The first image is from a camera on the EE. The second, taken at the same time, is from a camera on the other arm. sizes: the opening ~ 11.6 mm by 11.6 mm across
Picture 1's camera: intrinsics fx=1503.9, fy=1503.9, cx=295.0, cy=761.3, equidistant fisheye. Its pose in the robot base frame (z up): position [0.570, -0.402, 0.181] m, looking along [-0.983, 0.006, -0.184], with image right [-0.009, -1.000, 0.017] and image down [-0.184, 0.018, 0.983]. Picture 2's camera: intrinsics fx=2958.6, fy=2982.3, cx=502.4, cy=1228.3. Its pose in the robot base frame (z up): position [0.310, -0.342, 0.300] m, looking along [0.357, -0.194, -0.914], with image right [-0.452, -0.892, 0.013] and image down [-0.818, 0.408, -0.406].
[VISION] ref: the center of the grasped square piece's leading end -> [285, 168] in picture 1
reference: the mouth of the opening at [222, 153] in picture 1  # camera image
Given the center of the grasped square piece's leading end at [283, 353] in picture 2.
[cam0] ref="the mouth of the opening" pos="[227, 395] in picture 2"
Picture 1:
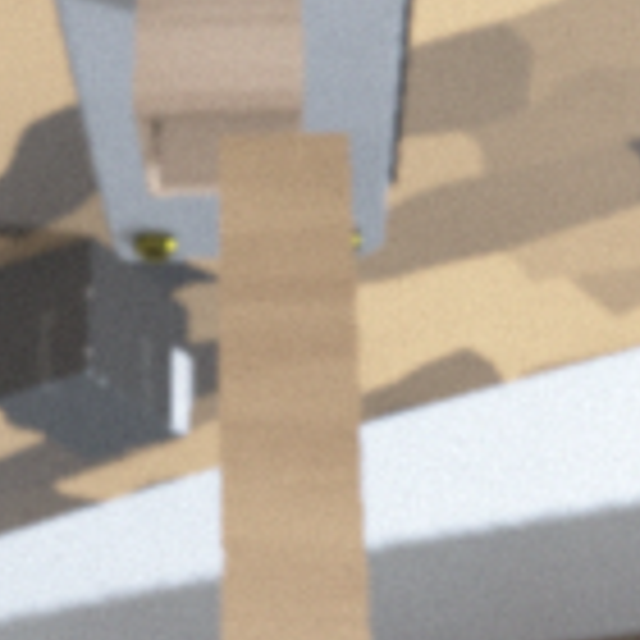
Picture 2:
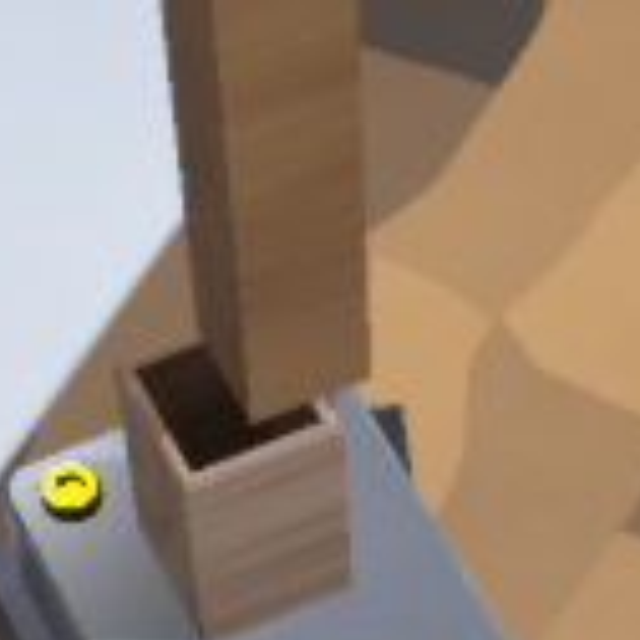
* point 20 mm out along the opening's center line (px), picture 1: [222, 358]
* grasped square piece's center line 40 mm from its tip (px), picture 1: [294, 616]
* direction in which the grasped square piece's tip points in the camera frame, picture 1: [-0.02, -0.98, 0.18]
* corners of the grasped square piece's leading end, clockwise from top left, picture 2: [197, 329], [315, 284], [371, 378], [251, 424]
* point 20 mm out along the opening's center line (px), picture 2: [208, 217]
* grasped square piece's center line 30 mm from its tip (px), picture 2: [262, 68]
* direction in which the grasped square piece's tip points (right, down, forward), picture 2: [-0.02, 0.41, 0.91]
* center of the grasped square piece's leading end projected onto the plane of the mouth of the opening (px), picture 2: [285, 369]
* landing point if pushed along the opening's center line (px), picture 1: [284, 149]
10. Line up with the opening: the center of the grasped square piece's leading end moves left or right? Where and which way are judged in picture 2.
left
